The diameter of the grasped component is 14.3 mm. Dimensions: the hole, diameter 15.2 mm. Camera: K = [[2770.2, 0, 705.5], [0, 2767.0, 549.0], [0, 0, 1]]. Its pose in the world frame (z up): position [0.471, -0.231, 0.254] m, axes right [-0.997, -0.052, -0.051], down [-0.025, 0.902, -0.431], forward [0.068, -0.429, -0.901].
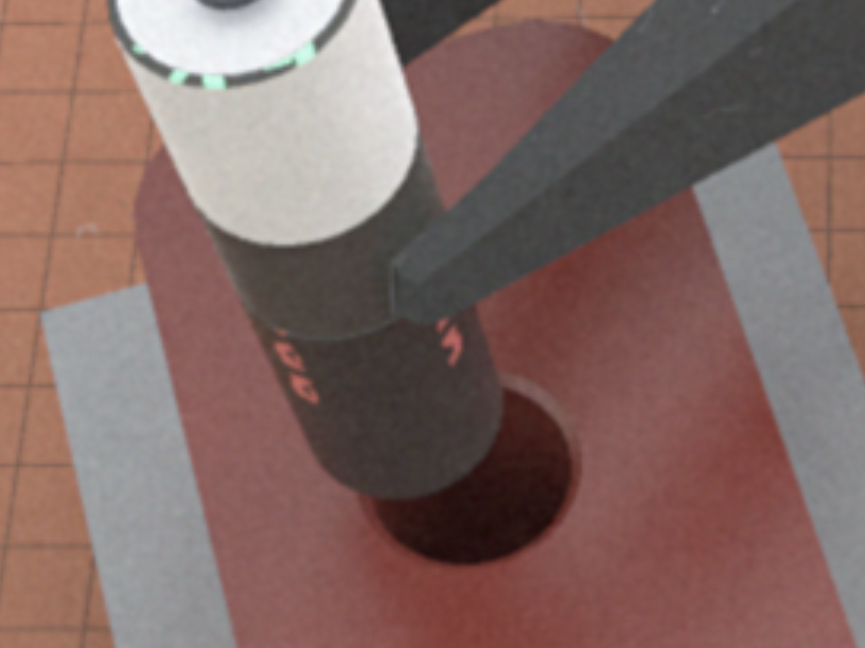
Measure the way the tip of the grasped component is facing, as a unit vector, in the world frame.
[-0.04, 0.00, -1.00]

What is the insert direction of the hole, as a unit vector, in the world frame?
[0.00, 0.00, -1.00]

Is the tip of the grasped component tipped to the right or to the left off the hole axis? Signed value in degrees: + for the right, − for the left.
2

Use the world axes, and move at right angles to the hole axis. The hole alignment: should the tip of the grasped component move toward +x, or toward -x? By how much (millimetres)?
3 mm -x

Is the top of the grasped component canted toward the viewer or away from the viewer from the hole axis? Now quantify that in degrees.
1° away

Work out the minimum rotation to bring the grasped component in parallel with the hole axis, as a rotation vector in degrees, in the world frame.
[0, -2, 0]

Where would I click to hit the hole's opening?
(468, 467)

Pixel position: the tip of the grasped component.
(404, 411)

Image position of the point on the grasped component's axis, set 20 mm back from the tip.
(346, 263)

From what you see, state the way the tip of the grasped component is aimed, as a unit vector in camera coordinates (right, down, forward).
[0.09, 0.43, 0.90]

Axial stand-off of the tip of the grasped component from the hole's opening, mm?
9 mm

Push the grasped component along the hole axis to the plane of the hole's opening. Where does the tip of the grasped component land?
(422, 470)
